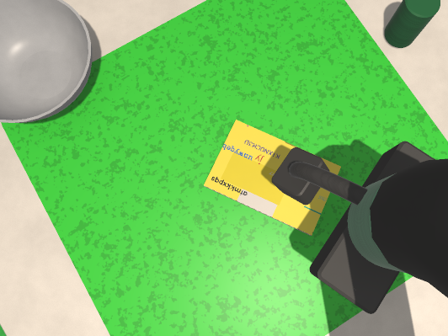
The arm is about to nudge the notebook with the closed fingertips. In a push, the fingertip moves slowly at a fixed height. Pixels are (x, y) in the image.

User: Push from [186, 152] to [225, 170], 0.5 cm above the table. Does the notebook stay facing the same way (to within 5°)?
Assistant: Yes
